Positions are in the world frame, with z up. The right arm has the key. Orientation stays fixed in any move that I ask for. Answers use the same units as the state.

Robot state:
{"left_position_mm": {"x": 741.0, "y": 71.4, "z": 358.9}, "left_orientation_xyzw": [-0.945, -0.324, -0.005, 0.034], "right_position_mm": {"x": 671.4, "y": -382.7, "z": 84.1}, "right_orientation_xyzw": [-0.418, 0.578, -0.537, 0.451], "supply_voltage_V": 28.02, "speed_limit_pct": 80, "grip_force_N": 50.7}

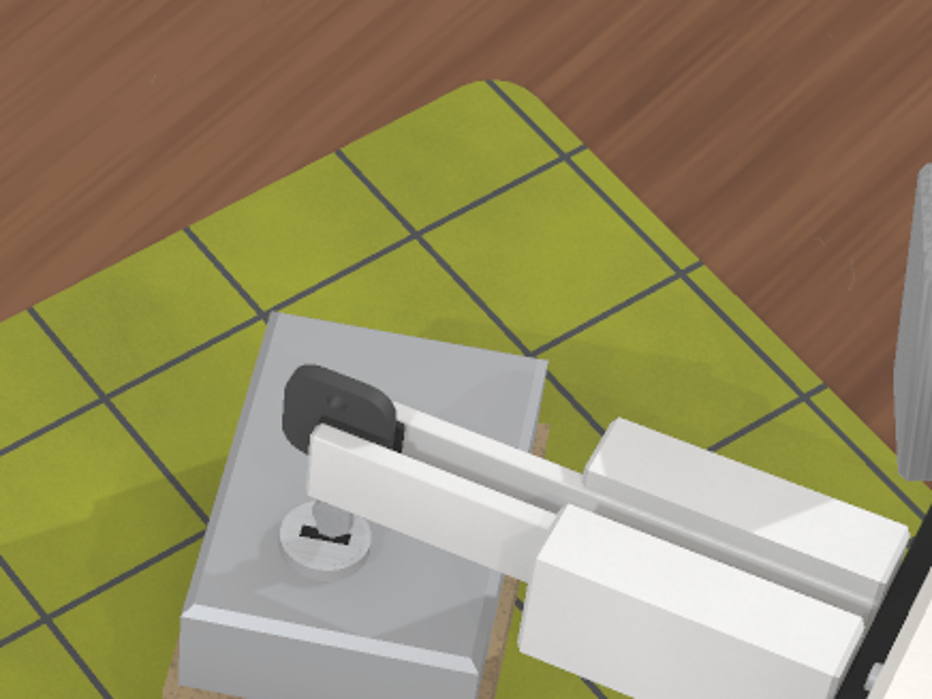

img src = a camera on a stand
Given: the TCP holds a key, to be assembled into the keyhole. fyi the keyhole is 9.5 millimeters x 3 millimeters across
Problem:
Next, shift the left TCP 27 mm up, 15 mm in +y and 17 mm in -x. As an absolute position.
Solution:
{"x": 724.0, "y": 86.4, "z": 385.9}
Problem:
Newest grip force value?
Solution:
50.7 N
